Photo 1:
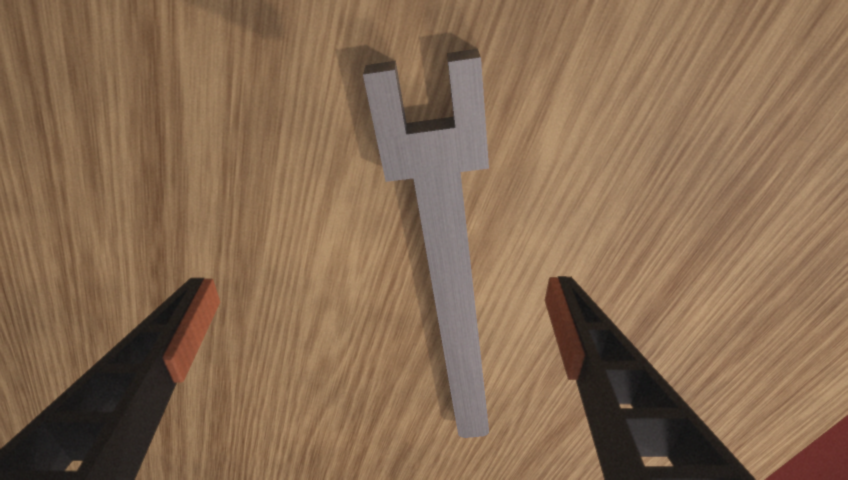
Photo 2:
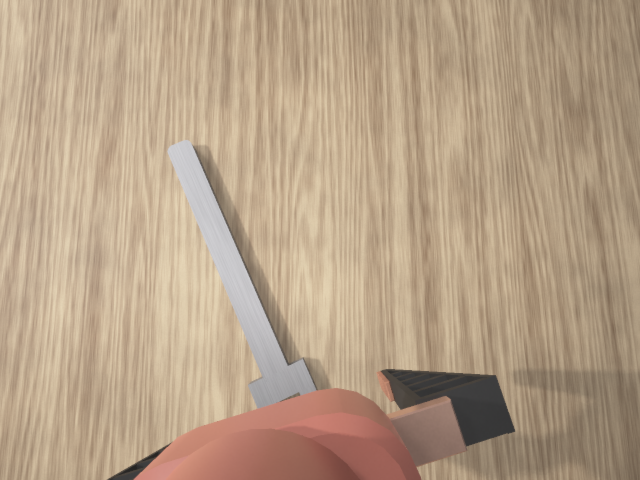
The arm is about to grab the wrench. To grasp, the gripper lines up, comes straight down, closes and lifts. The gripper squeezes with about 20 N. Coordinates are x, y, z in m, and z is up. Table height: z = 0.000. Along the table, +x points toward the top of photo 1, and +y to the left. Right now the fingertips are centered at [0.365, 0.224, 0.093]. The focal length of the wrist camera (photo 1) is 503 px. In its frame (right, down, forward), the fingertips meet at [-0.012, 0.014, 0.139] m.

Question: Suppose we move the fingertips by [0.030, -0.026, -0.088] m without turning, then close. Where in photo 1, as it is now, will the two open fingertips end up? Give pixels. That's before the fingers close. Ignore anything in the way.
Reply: [340, 76] and [577, 76]

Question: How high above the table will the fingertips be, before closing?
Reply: 0.005 m

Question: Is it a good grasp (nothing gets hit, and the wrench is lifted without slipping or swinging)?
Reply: No

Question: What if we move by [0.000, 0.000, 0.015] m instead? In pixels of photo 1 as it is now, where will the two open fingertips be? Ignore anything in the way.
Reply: [197, 330] and [558, 328]

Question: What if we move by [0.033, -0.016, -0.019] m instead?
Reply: [270, 147] and [608, 147]
